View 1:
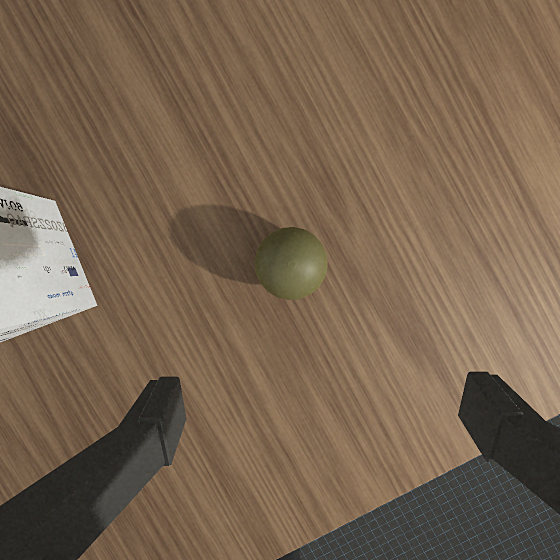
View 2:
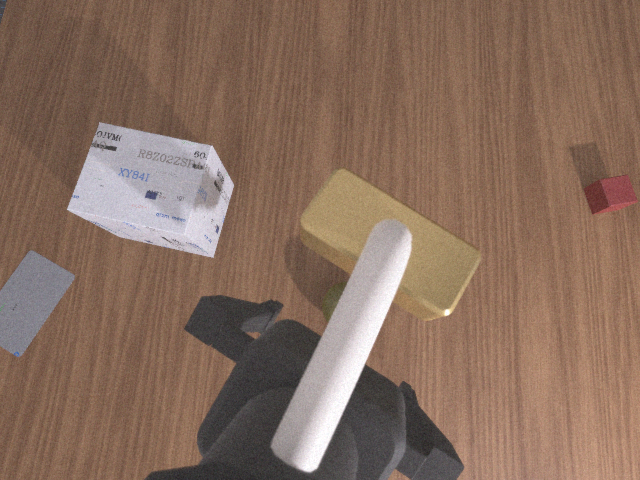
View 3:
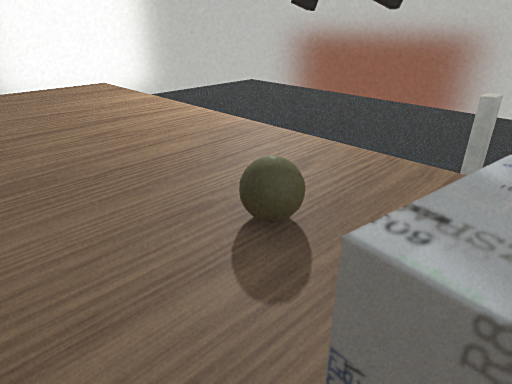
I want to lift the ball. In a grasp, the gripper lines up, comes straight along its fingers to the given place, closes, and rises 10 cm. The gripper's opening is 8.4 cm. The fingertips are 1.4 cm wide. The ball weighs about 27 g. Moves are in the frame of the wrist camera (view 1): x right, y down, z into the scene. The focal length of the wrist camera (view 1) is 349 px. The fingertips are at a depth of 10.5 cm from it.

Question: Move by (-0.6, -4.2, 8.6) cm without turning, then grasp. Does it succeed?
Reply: No

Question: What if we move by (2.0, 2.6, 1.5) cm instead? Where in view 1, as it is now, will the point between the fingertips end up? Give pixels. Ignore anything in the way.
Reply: (374, 456)

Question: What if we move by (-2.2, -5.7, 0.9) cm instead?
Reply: (252, 212)

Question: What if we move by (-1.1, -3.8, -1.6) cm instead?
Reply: (284, 268)

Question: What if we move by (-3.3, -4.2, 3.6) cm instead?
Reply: (229, 262)

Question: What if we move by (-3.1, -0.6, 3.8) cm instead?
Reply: (234, 351)

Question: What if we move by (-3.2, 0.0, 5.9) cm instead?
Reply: (237, 354)
